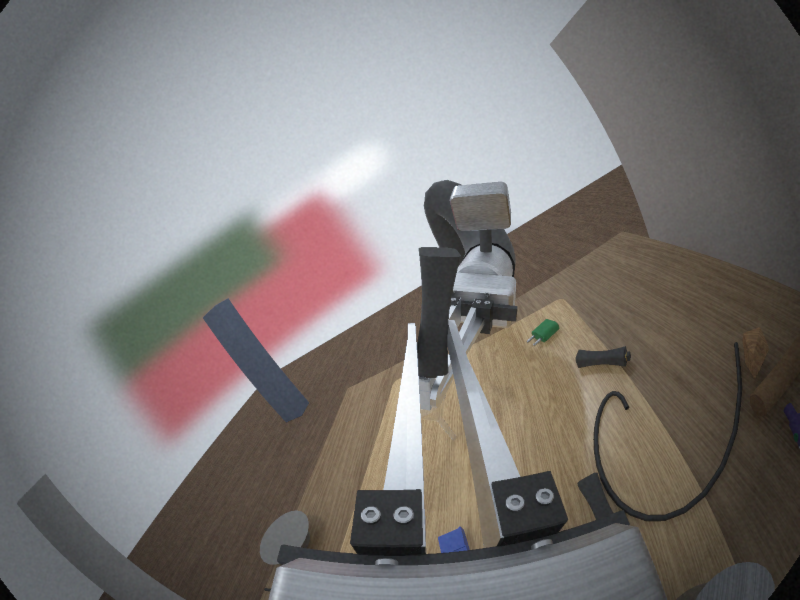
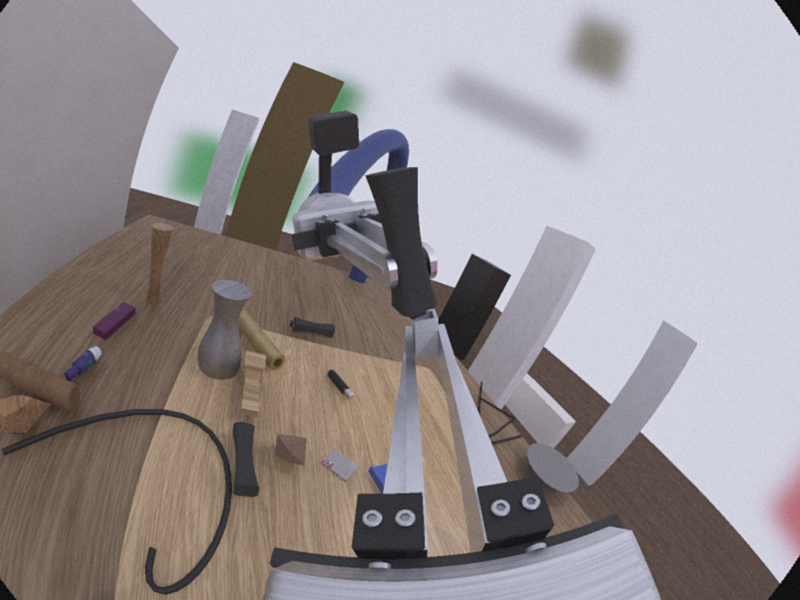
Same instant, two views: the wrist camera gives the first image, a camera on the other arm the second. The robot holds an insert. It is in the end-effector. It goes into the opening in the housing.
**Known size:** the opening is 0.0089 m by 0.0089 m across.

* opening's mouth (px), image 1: (422, 374)
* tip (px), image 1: (429, 373)
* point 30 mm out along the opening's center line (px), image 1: (419, 331)
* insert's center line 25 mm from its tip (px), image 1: (432, 337)
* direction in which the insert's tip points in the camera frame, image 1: [-0.01, 0.93, 0.37]
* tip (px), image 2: (415, 313)
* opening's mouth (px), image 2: (424, 314)
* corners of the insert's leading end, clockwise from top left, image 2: (405, 313), (418, 307), (426, 314), (412, 319)
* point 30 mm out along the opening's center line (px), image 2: (421, 260)
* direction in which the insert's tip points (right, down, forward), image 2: [0.18, 0.87, 0.45]
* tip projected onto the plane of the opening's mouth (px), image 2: (415, 315)
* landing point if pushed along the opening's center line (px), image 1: (429, 375)
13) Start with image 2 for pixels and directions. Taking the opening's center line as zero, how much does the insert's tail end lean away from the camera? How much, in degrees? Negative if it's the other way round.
-4.3
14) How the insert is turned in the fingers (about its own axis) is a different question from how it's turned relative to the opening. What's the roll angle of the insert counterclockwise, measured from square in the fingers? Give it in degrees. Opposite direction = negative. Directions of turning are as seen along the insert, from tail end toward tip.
0.1
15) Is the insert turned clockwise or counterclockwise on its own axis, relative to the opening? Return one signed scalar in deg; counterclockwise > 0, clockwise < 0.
20.6
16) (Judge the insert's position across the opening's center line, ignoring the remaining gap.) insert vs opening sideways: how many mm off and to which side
4.5 mm, left
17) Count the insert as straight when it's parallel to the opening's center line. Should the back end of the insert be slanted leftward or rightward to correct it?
It should be slanted rightward.
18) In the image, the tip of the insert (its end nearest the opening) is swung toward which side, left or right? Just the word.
right
